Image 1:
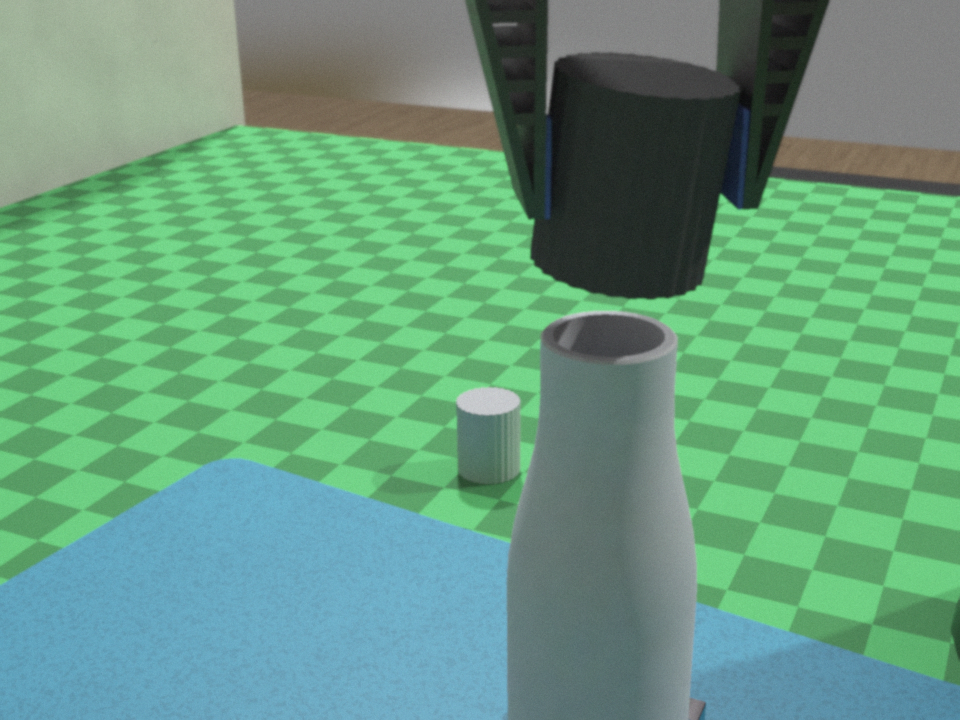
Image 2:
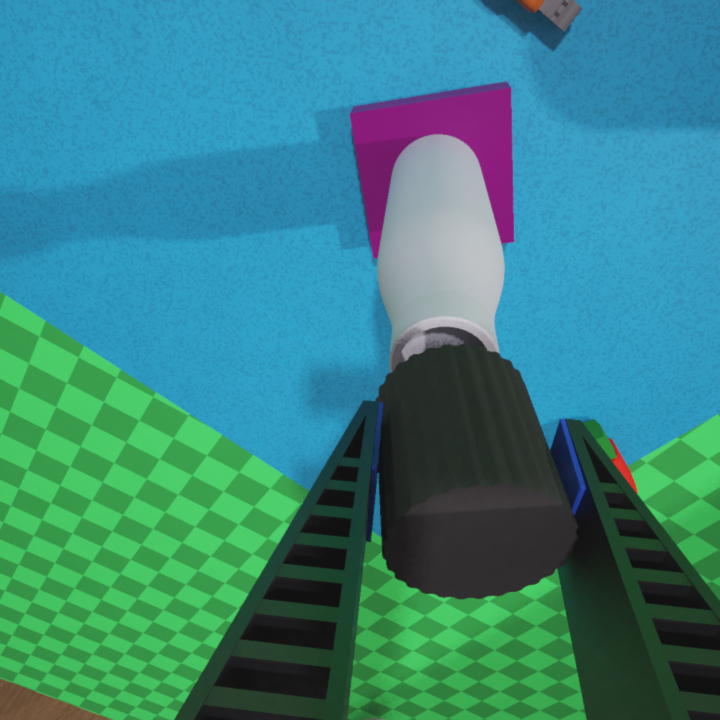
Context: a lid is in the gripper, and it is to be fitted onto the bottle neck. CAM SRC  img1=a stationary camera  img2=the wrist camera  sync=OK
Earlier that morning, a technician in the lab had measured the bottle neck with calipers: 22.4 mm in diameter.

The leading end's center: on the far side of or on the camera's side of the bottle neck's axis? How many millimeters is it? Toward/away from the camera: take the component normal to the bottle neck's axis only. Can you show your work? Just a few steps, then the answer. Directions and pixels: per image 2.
Image 2: leading end at (450, 404), bottle neck at (444, 365)
Image 1: leading end at (616, 264), bottle neck at (608, 334)
Let g be the gap along the axis, d the offset away from image 2's camera, and s the offset to the right in image 2
s ≈ 0.8 mm
In image 2 it looks 7.3 mm out along the axis: 0.57 g + 0.82 d = 7.3
In image 1 it looks 11.2 mm out along the axis: 0.92 g - 0.35 d + 0.14 s = 11.2
Solving: g = 12.2 mm, d = 0.4 mm
Answer: 0.4 mm to the far side
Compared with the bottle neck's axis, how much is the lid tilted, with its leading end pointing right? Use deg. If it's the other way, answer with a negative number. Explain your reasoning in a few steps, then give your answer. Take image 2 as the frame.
Leading end at (450, 404)
30 mm back along its center line: (478, 544)
If it were straight, that would be at (457, 535)
The difference has a component of 20.9 px right
At about 7.07 px/mm, that's 20.9 / 7.07 = 3.0 mm
Its back end leans asin(3.0 / 30) = 6° that way, so its leading end points left
Answer: -6
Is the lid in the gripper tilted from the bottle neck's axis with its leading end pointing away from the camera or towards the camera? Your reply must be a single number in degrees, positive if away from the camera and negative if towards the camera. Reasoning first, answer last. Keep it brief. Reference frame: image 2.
Leading end at (450, 404)
30 mm back along its center line: (478, 544)
If it were straight, that would be at (457, 535)
The difference has a component of 9.9 px away from the camera
At about 4.52 px/mm, that's 9.9 / 4.52 = 2.2 mm
Its back end leans asin(2.2 / 30) = 4° that way, so its leading end points towards the camera
Answer: -4
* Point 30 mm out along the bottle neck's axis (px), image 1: (614, 154)
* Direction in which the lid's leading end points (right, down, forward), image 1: [-0.10, 0.89, 0.44]
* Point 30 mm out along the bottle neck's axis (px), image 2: (448, 472)
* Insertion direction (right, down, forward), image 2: [0.10, -0.56, 0.82]
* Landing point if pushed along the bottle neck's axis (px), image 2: (448, 366)
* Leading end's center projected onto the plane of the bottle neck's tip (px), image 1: (614, 335)
